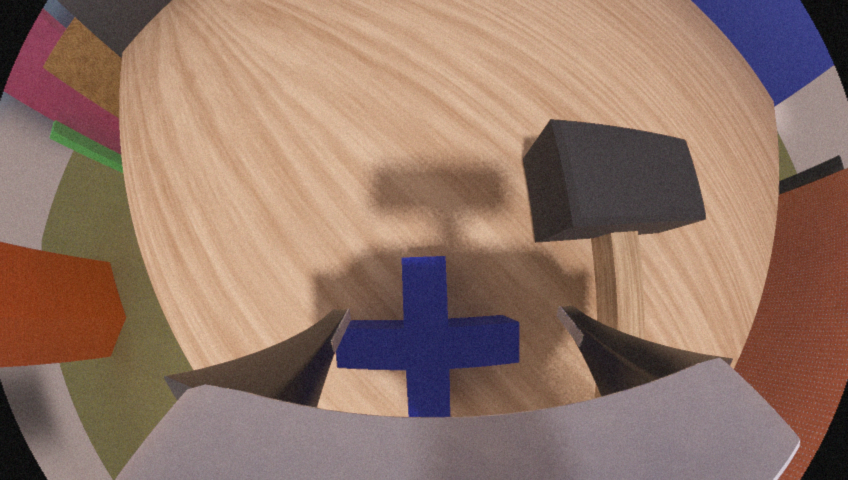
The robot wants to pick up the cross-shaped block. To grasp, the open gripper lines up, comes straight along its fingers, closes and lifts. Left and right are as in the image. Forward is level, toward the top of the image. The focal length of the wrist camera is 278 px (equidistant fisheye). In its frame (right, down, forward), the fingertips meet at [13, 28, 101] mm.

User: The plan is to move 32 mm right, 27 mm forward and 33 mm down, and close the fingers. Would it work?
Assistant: No

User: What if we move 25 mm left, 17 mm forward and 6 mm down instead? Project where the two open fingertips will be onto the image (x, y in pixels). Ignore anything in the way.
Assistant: [300, 269] and [494, 270]

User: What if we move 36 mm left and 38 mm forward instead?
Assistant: [275, 218] and [467, 215]

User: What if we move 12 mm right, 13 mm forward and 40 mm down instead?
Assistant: [394, 281] and [545, 279]

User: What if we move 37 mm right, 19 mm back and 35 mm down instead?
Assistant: [443, 343] and [587, 333]

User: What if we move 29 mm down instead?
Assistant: [367, 307] and [532, 305]
